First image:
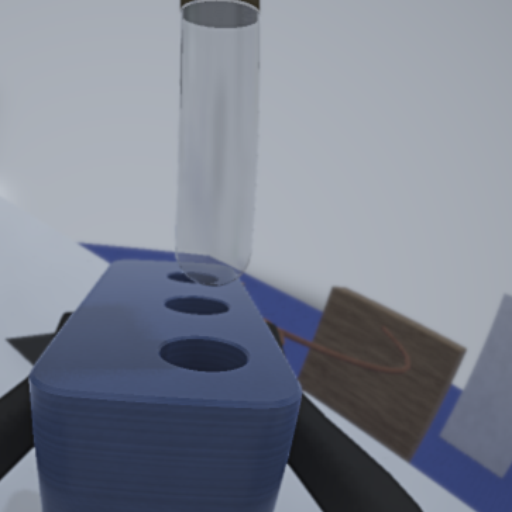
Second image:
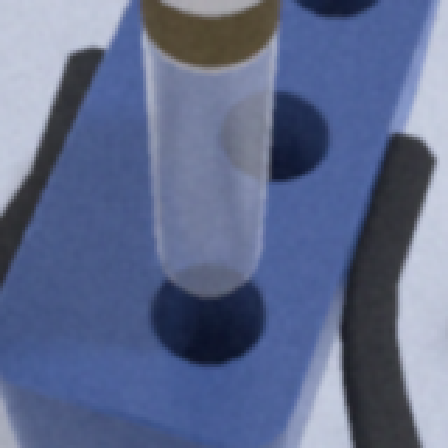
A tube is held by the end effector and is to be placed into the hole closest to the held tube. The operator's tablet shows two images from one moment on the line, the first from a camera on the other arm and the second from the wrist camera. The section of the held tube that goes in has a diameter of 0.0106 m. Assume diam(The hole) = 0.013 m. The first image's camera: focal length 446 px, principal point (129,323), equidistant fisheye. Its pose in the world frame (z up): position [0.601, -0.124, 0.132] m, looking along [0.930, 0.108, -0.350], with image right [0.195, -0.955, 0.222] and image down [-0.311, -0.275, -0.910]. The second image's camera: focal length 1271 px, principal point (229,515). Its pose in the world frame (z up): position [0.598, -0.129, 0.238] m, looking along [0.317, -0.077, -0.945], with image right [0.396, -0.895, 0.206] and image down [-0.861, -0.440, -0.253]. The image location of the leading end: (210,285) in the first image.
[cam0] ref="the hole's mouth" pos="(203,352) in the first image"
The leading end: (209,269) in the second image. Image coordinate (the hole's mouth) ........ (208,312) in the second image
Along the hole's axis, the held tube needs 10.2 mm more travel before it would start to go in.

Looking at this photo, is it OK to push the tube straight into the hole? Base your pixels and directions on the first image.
Yes. It's lined up and straight, so slide it straight in.
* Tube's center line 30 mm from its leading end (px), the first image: (220,66)
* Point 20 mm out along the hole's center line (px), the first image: (214,213)
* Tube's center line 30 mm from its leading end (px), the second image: (210,79)
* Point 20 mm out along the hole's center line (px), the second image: (210,211)
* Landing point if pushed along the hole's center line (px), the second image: (208,316)
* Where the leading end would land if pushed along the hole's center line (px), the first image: (205,353)
